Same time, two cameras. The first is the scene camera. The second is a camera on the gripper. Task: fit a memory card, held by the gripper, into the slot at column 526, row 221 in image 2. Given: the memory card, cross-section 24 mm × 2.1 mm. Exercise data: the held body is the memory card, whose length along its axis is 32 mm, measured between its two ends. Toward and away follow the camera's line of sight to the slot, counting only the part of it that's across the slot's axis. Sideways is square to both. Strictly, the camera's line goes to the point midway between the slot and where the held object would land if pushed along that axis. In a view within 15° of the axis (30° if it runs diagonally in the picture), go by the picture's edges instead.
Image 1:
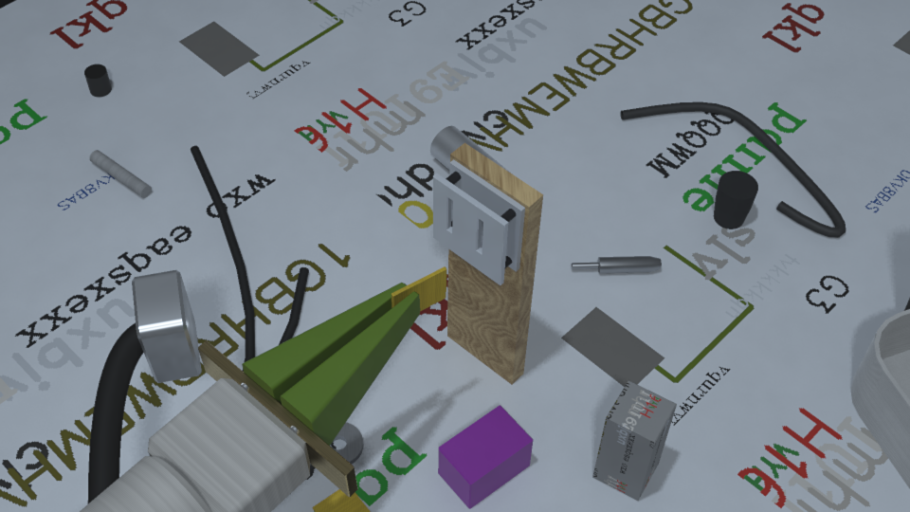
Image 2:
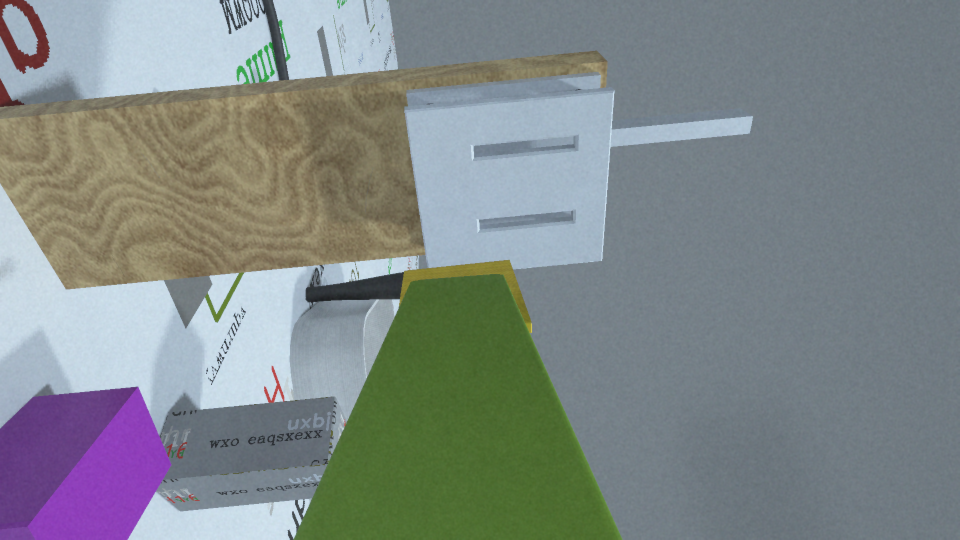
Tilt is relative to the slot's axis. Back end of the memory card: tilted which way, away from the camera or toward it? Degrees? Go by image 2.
Toward the camera, 14°
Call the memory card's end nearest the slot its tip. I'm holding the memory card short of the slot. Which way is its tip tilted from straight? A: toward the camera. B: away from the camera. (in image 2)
B
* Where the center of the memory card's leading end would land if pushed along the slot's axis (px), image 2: (453, 219)
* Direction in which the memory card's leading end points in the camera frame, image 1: [0.83, -0.42, 0.37]
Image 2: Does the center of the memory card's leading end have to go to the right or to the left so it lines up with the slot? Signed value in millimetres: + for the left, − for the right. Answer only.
-18.7
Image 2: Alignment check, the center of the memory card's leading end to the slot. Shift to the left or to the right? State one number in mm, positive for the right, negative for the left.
18.7
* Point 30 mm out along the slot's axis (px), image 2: (546, 289)
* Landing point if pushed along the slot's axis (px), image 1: (474, 257)
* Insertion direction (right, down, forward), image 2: [-0.06, -0.57, 0.82]
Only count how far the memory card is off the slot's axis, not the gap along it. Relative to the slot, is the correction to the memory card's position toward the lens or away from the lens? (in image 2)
Away from the lens
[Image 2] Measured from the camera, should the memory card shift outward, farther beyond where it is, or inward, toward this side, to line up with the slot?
Outward
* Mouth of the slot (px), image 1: (479, 236)
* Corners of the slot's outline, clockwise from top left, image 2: (479, 220), (573, 211), (573, 221), (479, 230)
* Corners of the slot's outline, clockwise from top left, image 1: (478, 219), (482, 222), (481, 253), (476, 250)
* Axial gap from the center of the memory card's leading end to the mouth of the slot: 22.5 mm
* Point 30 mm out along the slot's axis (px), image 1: (439, 270)
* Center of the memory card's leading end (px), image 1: (445, 282)
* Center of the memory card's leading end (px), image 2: (457, 269)
